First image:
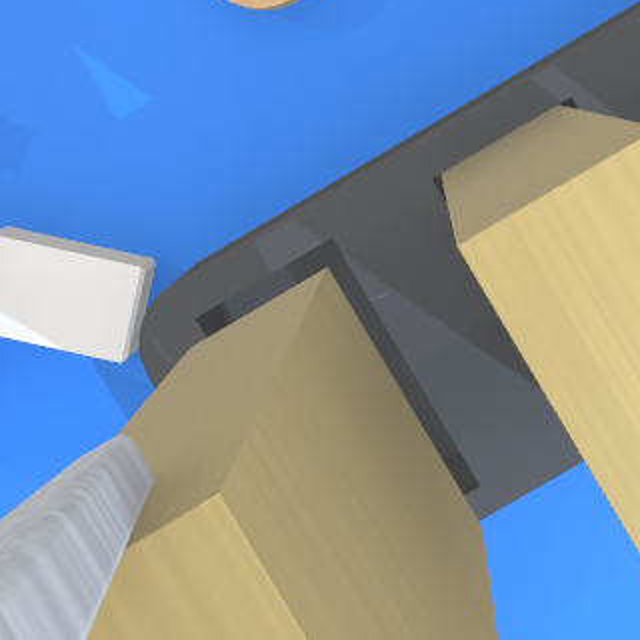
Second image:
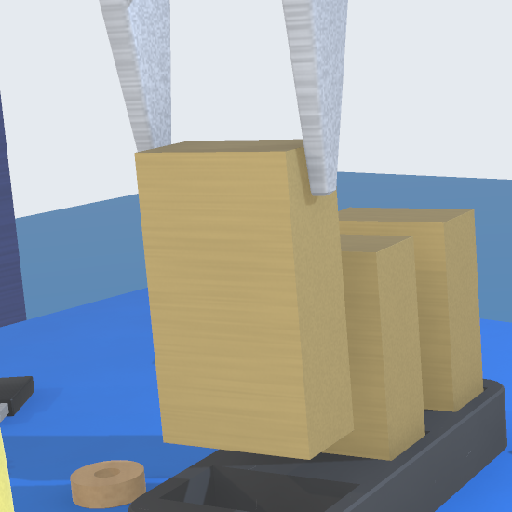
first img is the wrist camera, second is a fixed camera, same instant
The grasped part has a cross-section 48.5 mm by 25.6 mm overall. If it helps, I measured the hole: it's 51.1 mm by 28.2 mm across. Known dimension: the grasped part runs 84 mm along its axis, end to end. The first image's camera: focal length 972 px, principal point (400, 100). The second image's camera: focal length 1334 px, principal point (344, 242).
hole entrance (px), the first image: (337, 402)
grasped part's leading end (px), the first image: (336, 437)
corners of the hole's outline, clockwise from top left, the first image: (195, 318), (332, 237), (480, 486), (343, 565)
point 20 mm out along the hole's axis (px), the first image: (327, 445)
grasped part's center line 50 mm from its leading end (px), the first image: (296, 609)
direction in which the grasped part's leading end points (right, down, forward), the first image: [0.02, -0.03, 1.00]
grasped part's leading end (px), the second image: (258, 436)
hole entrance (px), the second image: (259, 491)
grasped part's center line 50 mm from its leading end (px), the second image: (243, 265)
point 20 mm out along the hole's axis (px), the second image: (253, 424)
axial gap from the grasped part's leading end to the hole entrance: 16.3 mm
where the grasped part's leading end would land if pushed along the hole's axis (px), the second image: (263, 490)
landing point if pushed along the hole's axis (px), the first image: (344, 402)
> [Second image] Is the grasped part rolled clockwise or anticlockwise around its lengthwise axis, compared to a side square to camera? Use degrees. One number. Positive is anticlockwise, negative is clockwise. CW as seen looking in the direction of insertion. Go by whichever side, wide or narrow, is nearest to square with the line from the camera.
-33
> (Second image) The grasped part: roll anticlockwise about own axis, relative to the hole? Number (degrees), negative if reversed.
0
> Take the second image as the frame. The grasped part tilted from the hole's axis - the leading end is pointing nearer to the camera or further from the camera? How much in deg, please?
0°
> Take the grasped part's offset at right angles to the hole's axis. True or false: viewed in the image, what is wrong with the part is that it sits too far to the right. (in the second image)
True
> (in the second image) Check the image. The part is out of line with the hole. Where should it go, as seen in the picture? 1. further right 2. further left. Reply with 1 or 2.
2
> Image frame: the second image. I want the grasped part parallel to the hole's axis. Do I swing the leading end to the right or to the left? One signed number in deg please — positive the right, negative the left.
0
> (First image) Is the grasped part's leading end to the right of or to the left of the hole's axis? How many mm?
right, 1.1 mm
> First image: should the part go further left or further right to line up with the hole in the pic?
further left
